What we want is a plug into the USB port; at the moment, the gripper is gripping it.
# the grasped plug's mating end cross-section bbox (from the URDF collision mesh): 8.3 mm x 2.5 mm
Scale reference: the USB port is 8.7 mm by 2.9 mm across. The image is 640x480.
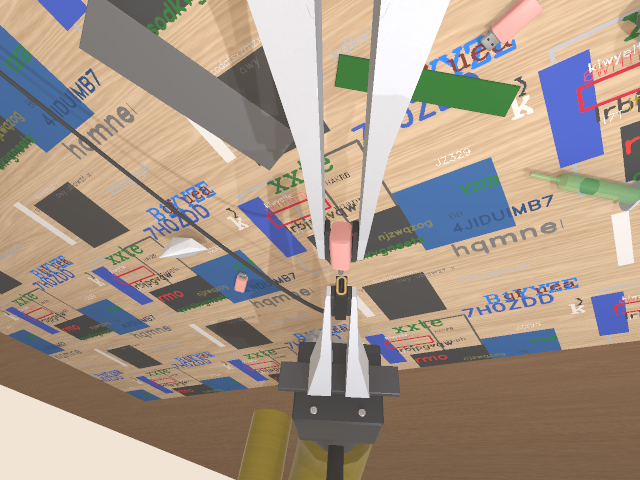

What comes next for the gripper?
Swing the plug's back end 5° to the far side, pivoting on its leading end. Roll it 7° counterclockwise, as seen from its back end. Move the plug 2 mm to the near side. Then push it straight in.
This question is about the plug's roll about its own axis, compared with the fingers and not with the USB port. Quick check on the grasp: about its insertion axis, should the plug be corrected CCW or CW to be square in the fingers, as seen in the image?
CCW
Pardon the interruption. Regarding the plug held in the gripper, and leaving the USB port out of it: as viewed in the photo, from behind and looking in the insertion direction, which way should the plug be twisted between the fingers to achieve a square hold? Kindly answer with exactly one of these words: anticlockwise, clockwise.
anticlockwise
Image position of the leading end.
(341, 267)
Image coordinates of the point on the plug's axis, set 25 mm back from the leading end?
(340, 236)
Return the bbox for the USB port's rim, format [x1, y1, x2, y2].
[338, 278, 344, 293]
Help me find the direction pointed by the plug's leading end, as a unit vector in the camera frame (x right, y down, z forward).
[0.06, 0.56, 0.82]
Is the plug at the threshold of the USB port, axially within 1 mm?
no
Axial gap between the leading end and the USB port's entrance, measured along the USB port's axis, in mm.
12 mm
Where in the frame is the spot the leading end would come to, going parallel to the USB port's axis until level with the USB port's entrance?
(341, 282)
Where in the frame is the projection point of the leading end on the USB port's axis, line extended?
(341, 270)
